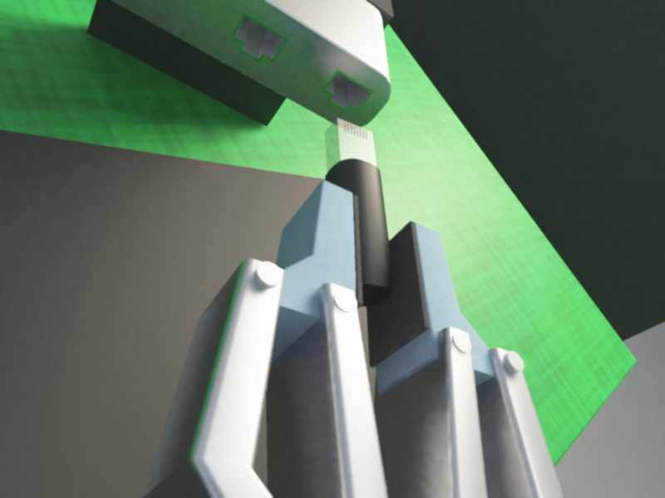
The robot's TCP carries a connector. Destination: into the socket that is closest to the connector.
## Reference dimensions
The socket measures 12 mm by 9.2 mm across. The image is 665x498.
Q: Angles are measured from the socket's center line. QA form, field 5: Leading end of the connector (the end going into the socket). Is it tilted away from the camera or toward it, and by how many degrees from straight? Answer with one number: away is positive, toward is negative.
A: -11°
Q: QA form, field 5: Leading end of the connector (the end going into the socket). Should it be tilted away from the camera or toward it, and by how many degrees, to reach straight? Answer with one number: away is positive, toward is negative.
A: 11°
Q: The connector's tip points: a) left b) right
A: a
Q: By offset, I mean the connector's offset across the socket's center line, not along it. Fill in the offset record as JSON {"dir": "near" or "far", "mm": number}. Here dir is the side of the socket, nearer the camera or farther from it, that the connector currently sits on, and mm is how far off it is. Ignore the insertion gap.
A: {"dir": "far", "mm": 1.1}
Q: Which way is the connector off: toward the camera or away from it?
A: Away from the camera, 1.1 mm.
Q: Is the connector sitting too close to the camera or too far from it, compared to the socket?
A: Too far
